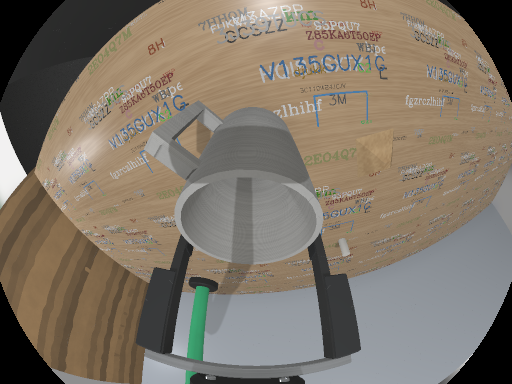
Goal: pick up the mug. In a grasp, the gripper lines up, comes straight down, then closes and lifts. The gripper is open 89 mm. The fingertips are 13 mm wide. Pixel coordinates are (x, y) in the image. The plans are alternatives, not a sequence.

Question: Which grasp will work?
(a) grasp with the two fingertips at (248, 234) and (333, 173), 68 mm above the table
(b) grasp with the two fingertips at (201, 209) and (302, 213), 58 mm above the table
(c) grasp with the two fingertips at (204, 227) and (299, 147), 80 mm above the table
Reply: (c)

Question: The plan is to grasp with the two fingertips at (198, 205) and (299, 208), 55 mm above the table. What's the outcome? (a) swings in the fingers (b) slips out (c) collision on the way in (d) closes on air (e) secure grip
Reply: b

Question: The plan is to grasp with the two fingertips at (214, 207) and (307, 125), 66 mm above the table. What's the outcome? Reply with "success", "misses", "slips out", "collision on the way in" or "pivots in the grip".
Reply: collision on the way in

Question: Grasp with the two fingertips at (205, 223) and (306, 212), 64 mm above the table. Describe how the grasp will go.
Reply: It slips out as the fingers close.

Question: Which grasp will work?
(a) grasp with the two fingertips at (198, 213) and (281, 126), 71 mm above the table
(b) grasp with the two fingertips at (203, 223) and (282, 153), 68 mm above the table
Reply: (a)

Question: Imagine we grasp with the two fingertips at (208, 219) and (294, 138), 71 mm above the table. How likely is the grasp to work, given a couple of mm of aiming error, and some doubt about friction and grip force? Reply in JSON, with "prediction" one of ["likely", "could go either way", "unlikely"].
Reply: {"prediction": "likely"}
